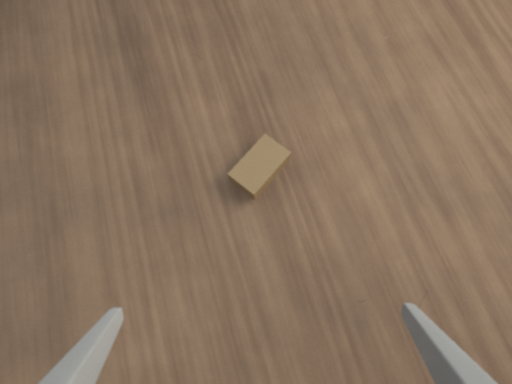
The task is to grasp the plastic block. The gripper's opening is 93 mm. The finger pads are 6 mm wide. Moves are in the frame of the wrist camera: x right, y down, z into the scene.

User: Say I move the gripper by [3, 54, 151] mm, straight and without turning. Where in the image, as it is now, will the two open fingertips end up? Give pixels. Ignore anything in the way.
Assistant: [201, 315] and [322, 313]

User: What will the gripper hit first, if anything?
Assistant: The table

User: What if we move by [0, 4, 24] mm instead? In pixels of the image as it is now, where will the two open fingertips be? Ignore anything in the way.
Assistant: [145, 301] and [376, 297]

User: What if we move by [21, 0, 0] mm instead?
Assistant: [184, 313] and [464, 308]

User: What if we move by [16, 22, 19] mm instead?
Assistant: [183, 352] and [422, 348]

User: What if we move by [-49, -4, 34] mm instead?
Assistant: [40, 276] and [255, 273]

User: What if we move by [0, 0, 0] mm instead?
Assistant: [122, 312] and [401, 308]

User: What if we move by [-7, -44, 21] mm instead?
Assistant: [124, 183] and [361, 178]
